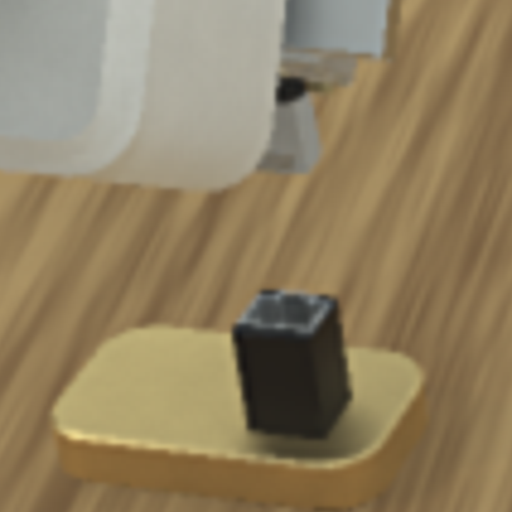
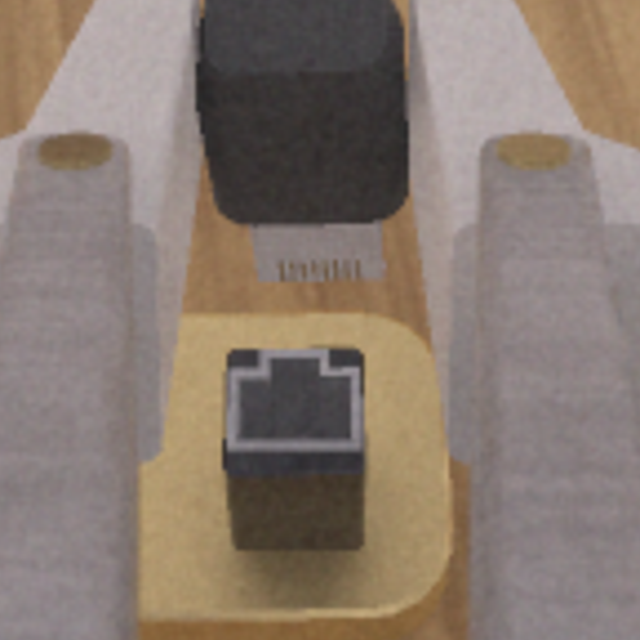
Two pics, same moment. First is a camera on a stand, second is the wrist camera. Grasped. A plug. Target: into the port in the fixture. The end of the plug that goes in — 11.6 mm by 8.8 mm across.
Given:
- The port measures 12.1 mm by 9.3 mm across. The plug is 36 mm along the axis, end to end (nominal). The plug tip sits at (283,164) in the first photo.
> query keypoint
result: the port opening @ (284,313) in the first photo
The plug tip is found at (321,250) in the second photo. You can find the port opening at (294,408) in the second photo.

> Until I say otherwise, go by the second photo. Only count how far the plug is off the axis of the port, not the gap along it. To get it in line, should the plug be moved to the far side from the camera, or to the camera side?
To the camera side, 2 mm.

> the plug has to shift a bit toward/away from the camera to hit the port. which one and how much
toward, 2 mm

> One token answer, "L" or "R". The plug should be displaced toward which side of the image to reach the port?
L

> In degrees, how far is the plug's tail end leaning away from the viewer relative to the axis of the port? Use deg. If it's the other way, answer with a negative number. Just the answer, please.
0
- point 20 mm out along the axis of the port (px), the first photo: (268,212)
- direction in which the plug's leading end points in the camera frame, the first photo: [0.15, 0.84, 0.51]
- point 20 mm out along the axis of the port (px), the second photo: (290,316)
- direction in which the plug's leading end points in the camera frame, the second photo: [0.06, 0.65, 0.76]
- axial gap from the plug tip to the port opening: 0.028 m
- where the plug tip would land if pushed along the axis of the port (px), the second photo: (323,387)
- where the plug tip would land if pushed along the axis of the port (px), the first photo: (305,308)
